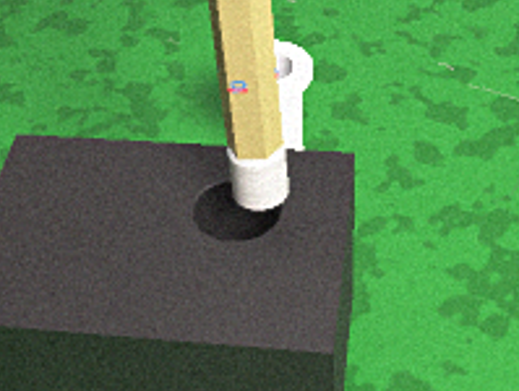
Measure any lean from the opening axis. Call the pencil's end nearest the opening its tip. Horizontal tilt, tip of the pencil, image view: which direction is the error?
Right
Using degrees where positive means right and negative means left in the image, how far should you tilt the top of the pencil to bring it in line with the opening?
2°
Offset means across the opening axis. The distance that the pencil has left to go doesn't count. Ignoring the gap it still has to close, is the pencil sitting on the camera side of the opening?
Yes
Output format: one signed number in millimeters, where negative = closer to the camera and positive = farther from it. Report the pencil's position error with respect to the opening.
-2.7
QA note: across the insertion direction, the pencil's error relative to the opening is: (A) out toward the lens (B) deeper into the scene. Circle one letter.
A
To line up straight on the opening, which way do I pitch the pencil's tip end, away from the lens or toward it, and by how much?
Away from the lens, 2°
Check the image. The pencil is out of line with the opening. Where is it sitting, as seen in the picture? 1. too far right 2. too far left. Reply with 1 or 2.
1
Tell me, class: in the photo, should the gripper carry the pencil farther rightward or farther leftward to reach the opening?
It should carry it farther leftward.
